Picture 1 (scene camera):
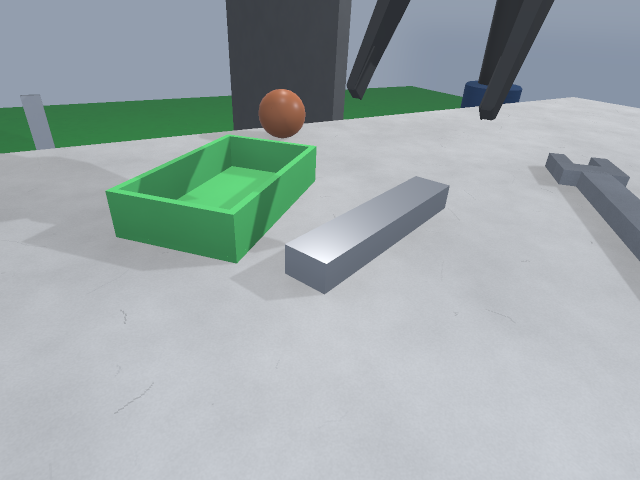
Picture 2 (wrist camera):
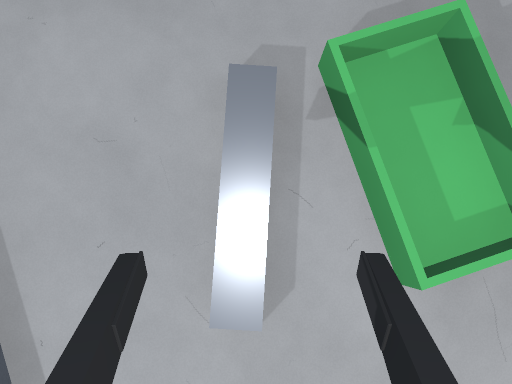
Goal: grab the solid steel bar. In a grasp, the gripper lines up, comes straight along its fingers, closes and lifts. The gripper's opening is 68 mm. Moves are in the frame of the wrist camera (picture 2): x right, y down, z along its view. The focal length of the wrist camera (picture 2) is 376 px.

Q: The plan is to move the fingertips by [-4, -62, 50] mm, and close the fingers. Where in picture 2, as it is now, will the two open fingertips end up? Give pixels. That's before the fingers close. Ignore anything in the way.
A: [168, 103] and [318, 104]

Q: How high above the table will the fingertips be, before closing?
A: 24 mm

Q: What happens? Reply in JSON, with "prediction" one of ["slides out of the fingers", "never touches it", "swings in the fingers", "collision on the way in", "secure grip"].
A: {"prediction": "never touches it"}
